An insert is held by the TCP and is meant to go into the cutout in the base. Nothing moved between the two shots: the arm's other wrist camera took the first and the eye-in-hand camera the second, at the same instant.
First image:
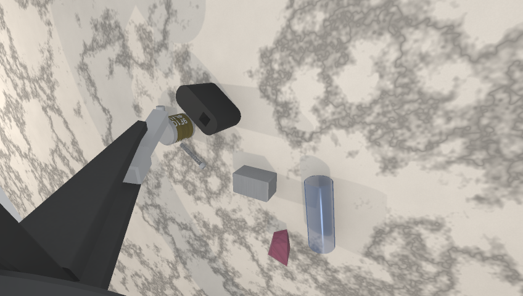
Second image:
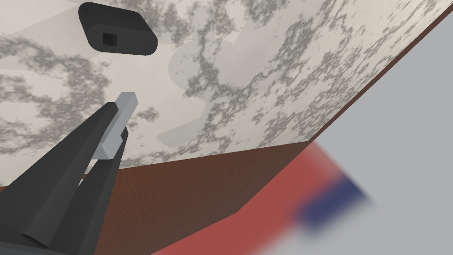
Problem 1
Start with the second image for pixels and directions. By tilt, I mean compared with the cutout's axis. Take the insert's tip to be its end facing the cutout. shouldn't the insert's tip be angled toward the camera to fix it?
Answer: yes

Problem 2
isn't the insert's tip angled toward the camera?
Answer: no

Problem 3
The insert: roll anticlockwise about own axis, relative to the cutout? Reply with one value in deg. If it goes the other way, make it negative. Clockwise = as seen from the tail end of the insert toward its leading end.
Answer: 22

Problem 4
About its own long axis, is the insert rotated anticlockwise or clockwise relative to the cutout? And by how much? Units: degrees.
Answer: anticlockwise, 22°

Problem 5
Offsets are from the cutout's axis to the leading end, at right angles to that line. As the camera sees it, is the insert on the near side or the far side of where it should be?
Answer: the far side

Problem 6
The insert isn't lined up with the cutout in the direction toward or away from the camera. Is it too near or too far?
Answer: Too far

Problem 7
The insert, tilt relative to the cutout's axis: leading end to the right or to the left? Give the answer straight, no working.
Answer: right
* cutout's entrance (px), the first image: x=204, y=119
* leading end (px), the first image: x=161, y=115
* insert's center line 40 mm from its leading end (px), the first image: x=133, y=161
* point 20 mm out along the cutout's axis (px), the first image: x=186, y=124
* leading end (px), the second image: x=130, y=97
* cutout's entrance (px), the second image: x=110, y=40
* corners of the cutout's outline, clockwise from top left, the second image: x=103, y=33, x=117, y=35, x=116, y=46, x=103, y=45
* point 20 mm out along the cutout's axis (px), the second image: x=117, y=54
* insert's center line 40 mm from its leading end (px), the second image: x=103, y=139
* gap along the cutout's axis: 47.9 mm
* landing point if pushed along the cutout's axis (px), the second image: x=112, y=58
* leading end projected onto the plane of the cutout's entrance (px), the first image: x=210, y=104

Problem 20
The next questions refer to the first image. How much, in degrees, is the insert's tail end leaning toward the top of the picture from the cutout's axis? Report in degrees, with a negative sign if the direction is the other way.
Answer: -28

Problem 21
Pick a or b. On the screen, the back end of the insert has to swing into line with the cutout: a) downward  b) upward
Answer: b

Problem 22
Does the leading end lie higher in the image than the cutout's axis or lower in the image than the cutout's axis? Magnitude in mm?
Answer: higher, 10.0 mm
